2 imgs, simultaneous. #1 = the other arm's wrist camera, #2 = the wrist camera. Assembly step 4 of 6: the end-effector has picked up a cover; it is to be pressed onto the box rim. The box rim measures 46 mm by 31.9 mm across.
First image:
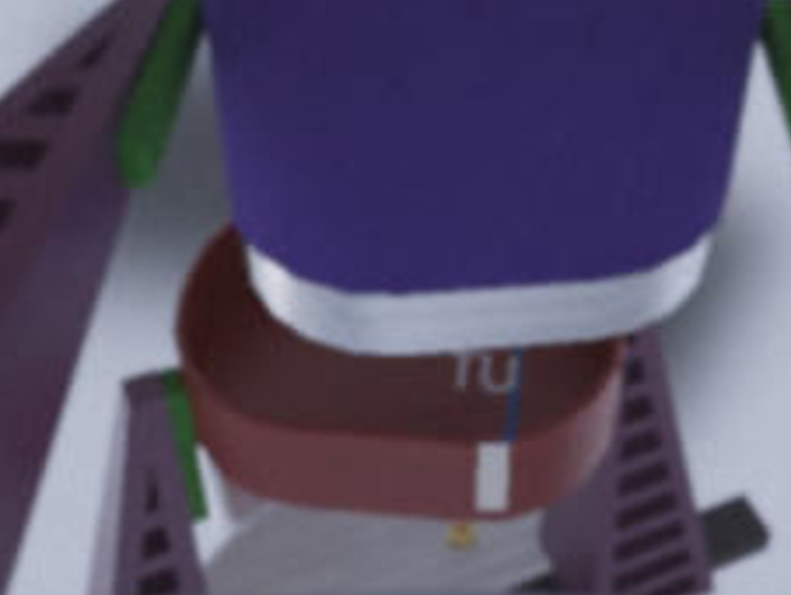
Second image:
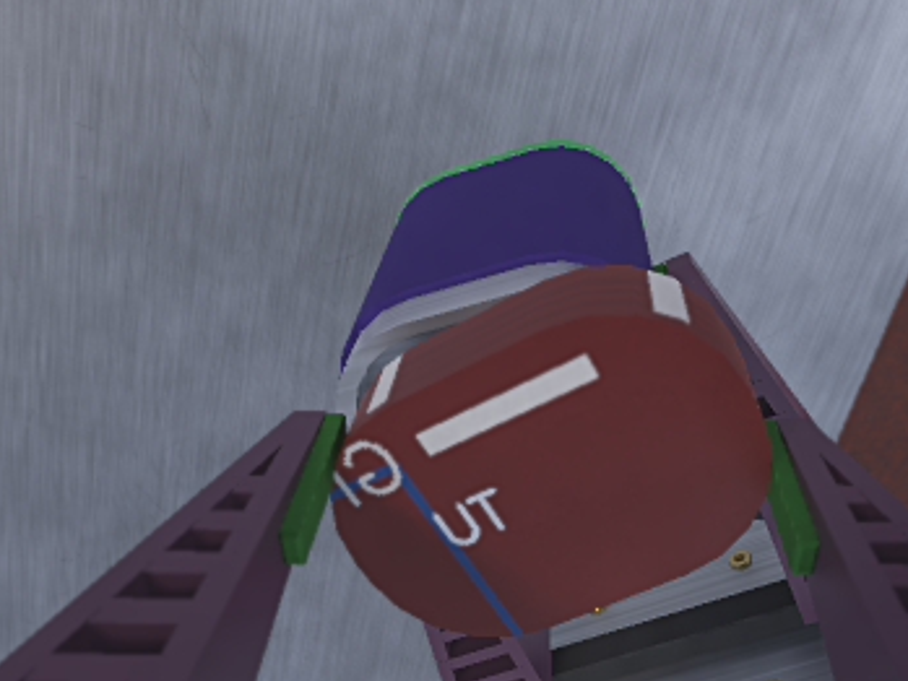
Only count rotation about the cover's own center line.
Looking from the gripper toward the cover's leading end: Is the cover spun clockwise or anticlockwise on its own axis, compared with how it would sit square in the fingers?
anticlockwise
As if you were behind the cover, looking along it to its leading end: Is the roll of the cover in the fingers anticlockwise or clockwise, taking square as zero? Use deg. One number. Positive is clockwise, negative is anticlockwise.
-29
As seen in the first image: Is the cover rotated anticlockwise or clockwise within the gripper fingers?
clockwise
